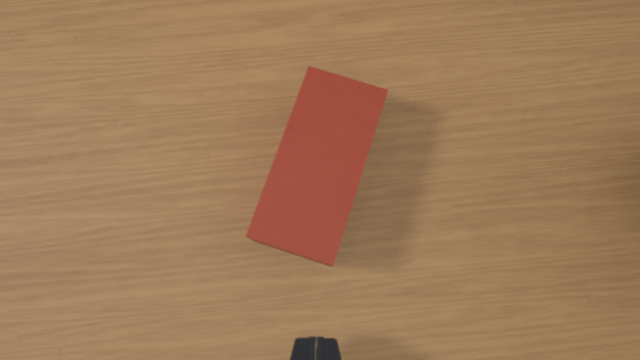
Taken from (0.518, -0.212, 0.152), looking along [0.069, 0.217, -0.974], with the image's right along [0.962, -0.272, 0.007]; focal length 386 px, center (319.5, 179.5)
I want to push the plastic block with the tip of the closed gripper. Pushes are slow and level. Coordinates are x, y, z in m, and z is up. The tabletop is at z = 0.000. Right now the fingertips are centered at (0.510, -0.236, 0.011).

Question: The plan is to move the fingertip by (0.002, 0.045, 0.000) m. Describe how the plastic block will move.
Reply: It slides, and turns clockwise by about 5° (seen from above).
